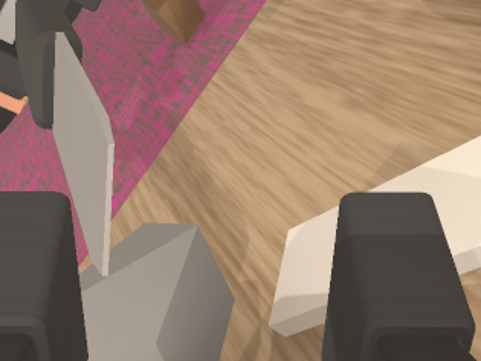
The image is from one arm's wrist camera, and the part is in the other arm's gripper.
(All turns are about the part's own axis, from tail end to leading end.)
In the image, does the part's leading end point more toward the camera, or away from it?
Toward

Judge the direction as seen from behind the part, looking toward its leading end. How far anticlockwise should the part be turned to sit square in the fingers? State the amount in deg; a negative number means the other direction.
25.4

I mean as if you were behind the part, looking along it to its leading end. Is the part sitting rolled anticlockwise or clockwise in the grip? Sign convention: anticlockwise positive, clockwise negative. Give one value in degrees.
-25.4
